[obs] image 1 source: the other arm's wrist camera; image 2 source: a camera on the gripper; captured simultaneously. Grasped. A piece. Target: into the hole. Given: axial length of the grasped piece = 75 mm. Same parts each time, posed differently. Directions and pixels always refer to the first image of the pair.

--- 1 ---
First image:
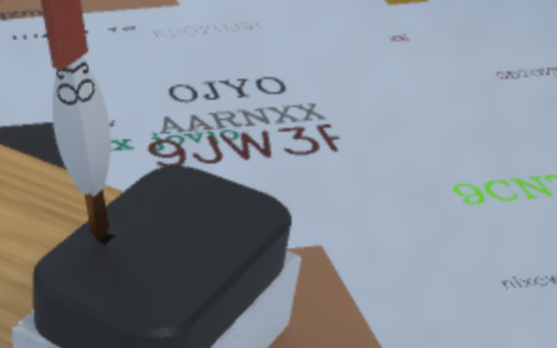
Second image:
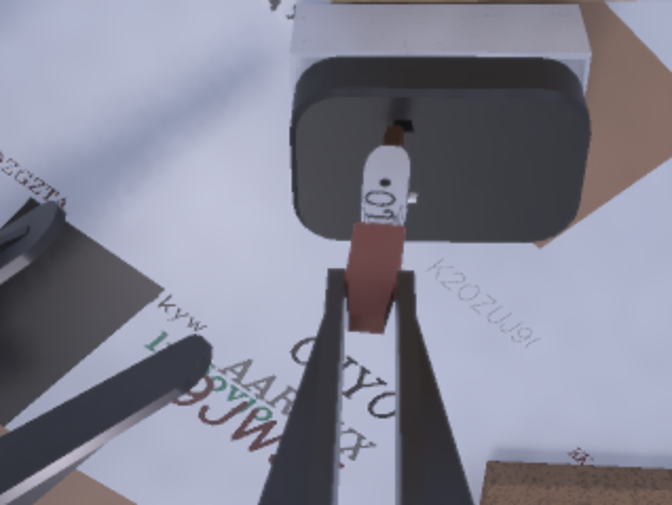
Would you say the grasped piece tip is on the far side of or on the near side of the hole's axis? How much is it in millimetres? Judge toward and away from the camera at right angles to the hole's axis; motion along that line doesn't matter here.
near side, 1.3 mm
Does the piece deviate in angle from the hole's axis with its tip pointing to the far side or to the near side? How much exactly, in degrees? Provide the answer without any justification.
near side, 2°

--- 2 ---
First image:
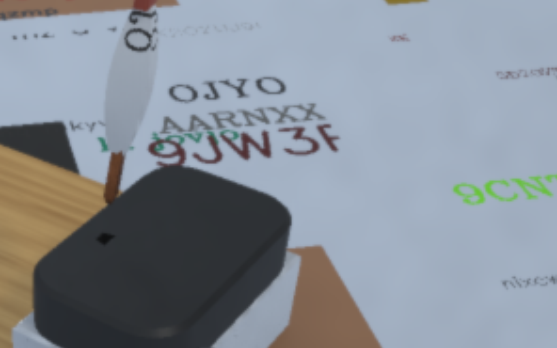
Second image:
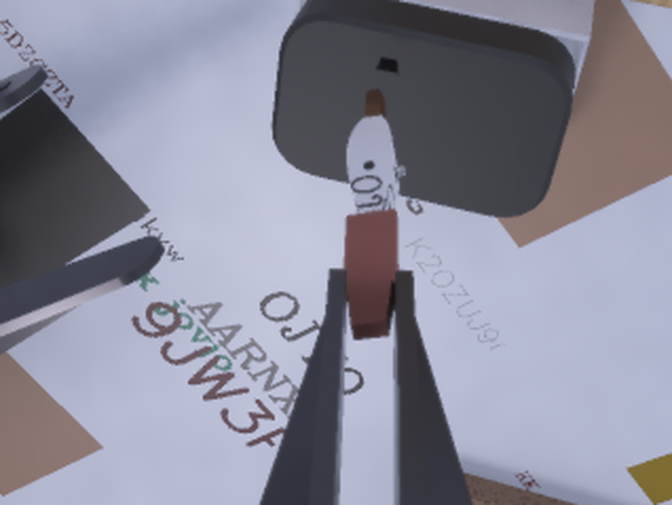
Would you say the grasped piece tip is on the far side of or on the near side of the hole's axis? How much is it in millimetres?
near side, 1.3 mm
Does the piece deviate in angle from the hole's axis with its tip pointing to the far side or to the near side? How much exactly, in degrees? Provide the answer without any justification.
near side, 8°

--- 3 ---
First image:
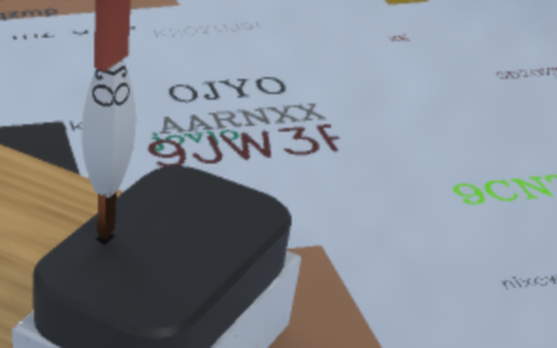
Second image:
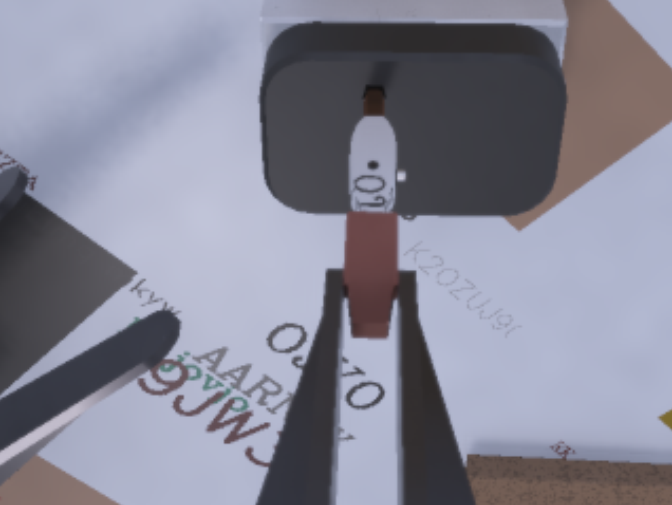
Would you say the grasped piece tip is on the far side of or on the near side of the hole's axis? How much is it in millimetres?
0.0 mm
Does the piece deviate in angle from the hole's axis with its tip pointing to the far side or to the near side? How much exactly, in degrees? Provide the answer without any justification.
0°
